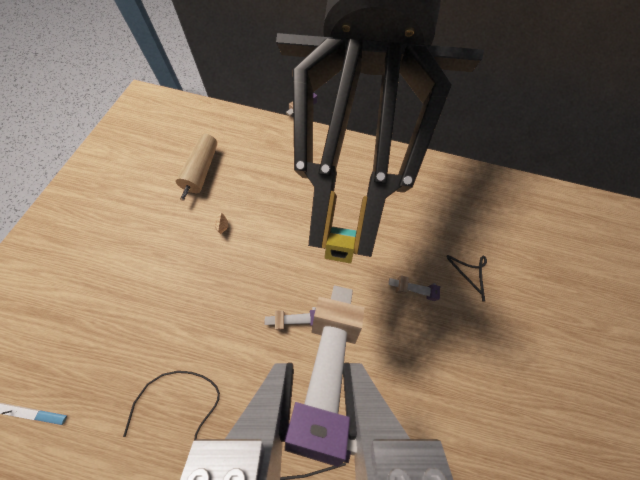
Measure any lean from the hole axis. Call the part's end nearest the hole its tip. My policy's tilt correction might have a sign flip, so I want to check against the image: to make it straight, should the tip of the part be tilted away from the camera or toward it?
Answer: The tip should be tilted away from the camera.

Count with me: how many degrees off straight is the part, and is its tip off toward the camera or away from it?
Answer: 7 degrees, toward the camera.

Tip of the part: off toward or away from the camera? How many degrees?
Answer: Toward, 7°

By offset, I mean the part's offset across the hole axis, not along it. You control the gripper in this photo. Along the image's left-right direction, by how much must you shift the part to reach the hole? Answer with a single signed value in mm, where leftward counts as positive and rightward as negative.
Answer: +6 mm
